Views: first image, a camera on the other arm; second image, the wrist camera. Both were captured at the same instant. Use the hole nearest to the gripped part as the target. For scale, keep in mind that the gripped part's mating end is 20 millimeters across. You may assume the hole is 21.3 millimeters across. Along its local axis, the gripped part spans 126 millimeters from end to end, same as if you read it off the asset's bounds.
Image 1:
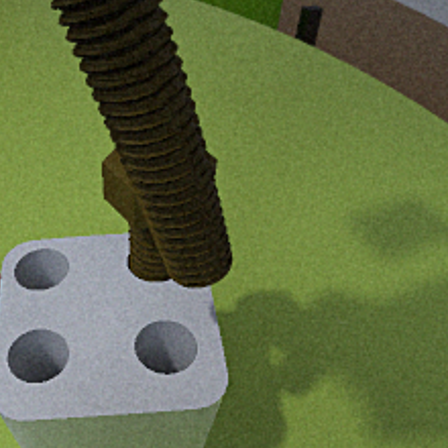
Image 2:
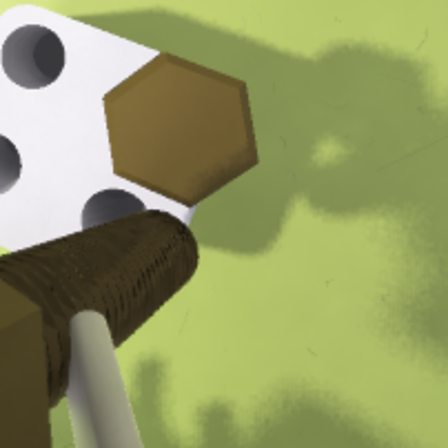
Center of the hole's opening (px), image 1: (166, 346)
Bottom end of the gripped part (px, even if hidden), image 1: (200, 263)
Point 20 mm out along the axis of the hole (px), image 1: (170, 311)
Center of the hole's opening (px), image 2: (115, 222)
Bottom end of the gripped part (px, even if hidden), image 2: (158, 249)
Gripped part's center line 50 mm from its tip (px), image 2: (95, 284)
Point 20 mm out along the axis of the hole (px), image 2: (114, 242)
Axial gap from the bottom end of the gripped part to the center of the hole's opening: 33 mm
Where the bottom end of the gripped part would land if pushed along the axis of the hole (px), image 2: (152, 214)
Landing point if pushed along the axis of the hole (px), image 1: (189, 327)
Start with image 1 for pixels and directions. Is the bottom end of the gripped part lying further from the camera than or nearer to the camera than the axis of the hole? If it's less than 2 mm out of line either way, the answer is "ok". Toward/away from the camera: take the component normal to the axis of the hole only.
Further
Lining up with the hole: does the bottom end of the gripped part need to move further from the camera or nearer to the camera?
Nearer
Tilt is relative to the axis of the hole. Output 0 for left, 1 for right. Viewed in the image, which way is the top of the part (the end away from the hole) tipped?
0
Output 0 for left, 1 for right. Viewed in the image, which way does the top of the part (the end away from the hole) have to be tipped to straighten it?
1
